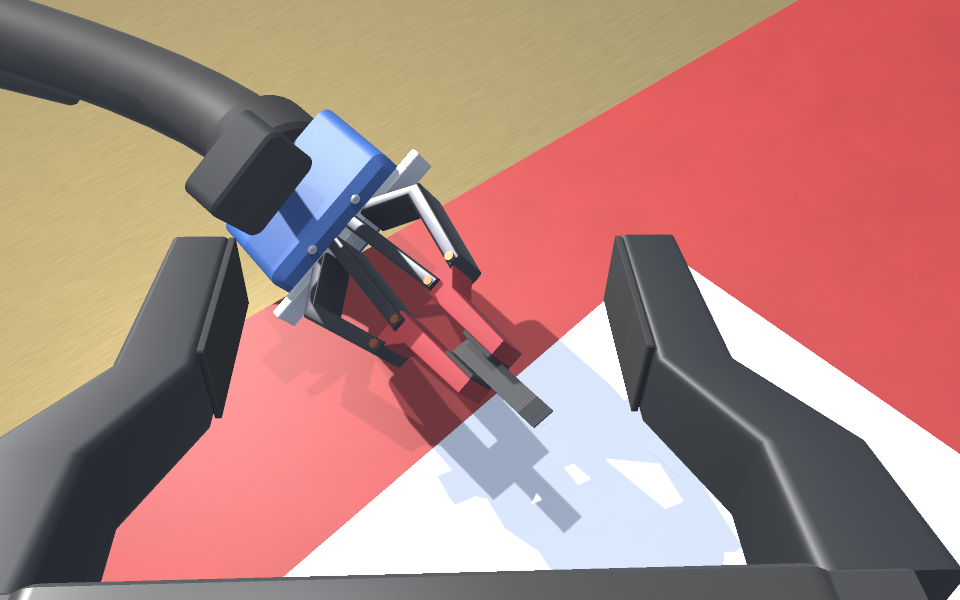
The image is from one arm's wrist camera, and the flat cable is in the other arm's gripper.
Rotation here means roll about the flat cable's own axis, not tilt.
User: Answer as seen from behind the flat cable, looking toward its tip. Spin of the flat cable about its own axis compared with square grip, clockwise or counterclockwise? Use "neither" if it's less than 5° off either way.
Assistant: counterclockwise
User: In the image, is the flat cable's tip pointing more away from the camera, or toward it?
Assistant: toward
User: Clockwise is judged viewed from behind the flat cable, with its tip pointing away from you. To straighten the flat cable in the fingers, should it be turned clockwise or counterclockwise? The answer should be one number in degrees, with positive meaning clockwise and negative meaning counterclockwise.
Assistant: 20
